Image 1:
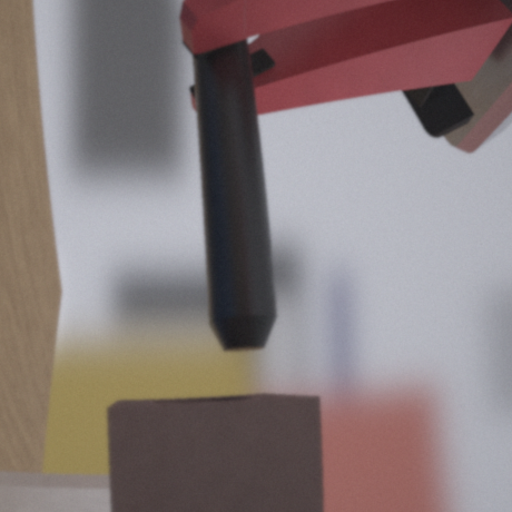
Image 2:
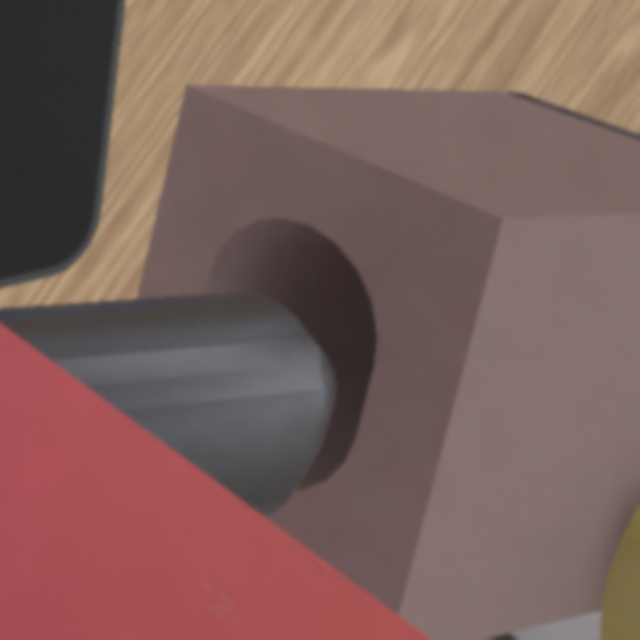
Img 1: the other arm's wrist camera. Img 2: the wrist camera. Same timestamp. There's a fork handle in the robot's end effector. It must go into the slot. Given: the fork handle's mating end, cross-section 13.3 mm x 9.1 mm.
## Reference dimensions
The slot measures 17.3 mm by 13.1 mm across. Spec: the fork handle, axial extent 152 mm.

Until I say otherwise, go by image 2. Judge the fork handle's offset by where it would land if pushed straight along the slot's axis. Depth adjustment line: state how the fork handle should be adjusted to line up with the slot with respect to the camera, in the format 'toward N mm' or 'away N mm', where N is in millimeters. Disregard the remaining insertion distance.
away 5.6 mm
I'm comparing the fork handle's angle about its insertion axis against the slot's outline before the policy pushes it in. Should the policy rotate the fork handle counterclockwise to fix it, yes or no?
Yes.
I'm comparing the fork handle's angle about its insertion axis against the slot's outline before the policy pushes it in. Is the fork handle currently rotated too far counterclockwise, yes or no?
No.
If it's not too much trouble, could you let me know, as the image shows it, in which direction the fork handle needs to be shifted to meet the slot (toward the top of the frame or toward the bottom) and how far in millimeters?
Toward the top of the frame, 2.8 mm
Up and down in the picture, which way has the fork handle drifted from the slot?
Down
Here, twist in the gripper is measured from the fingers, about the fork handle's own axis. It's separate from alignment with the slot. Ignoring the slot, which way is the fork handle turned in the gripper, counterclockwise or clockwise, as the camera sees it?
It's turned counterclockwise in the gripper.
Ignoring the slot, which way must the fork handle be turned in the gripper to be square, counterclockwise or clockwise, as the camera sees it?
It must be turned clockwise in the gripper.
